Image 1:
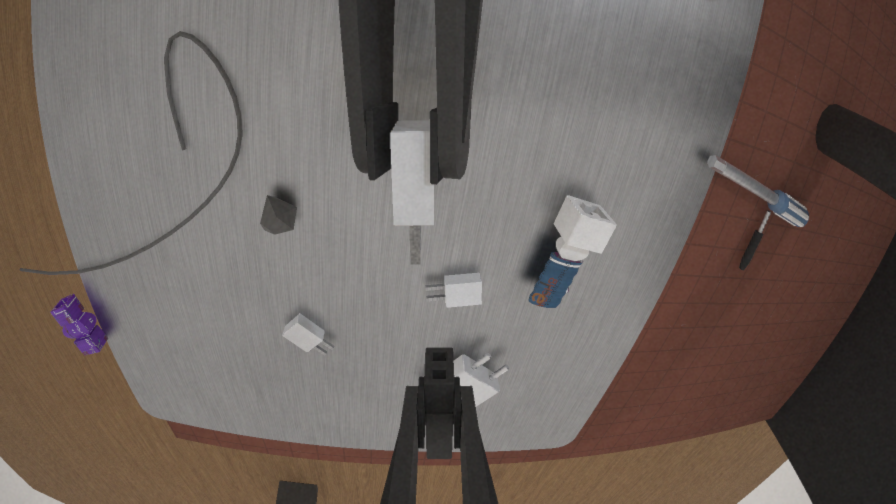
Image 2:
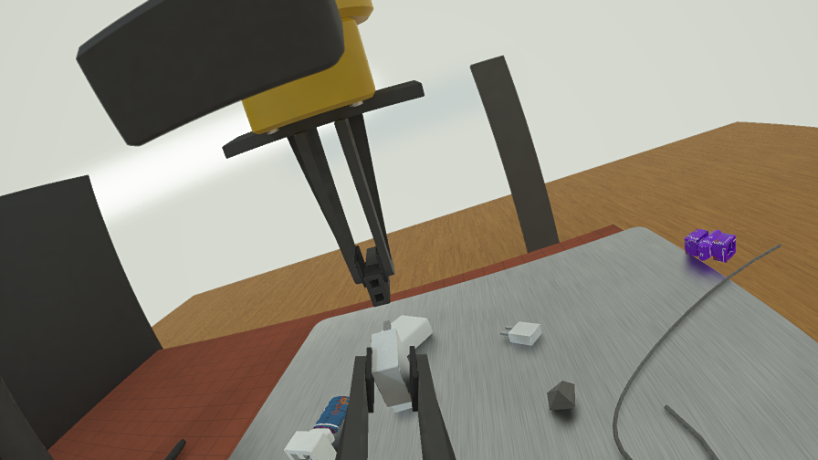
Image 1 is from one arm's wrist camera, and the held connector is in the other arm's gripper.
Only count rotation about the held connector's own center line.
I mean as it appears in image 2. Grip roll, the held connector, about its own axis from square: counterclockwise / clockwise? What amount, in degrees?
16 degrees counterclockwise
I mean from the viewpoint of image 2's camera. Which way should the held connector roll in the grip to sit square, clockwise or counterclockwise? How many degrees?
16 degrees clockwise
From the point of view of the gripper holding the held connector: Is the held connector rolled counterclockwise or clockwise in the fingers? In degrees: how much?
16 degrees counterclockwise
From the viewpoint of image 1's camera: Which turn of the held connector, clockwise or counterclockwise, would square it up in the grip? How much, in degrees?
16 degrees clockwise
